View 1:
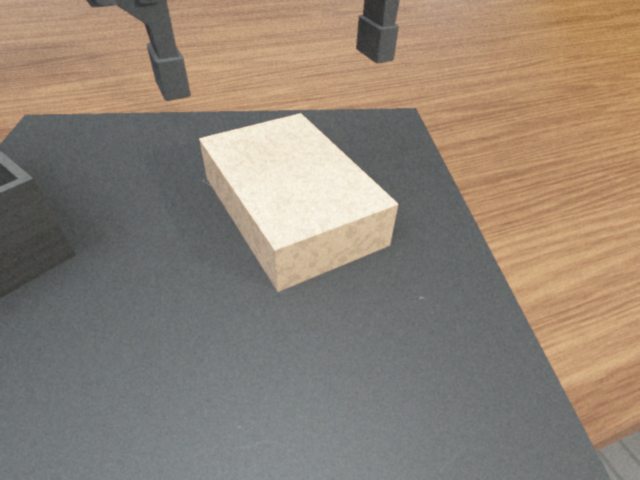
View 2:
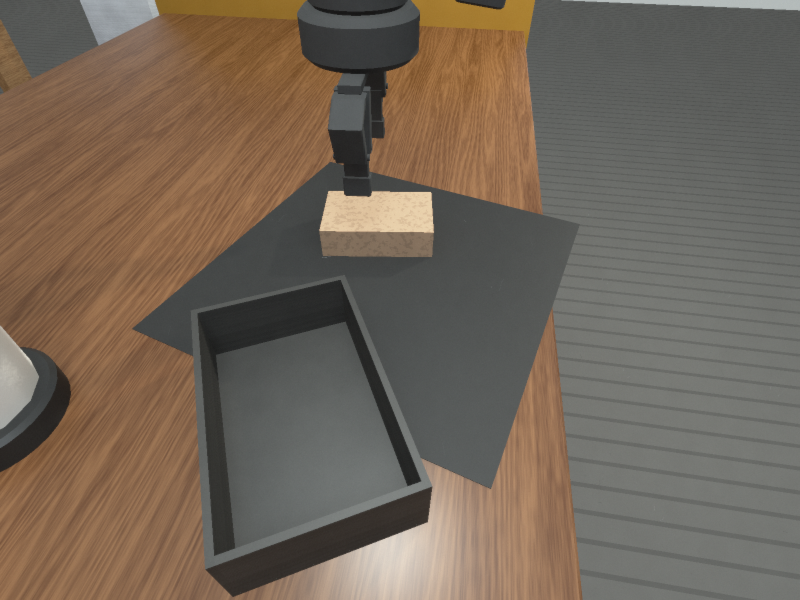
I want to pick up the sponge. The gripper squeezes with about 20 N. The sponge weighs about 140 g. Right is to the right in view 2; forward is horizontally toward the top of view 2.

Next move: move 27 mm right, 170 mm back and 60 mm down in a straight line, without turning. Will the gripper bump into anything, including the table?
Yes.
